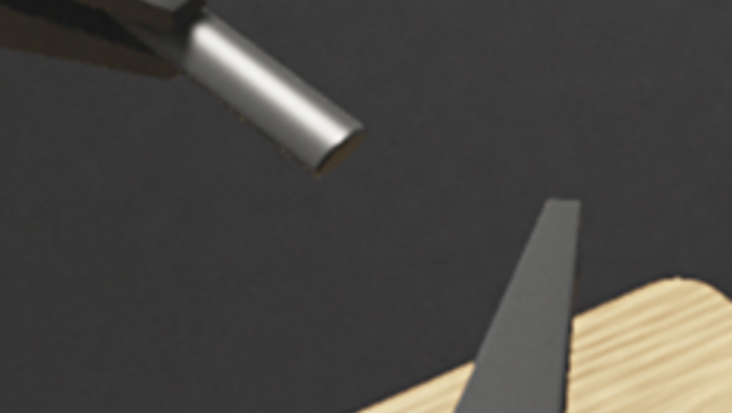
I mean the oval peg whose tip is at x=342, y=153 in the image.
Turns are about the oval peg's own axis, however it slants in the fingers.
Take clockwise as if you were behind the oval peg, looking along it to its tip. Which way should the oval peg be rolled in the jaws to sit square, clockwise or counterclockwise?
Counterclockwise

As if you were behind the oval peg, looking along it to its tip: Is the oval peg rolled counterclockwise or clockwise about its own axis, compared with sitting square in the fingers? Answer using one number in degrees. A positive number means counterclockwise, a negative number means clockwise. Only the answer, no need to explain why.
-19

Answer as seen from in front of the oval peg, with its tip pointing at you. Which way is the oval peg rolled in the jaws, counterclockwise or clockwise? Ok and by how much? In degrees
Counterclockwise, 19°

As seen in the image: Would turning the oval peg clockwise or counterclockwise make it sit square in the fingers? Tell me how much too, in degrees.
Clockwise, 19°
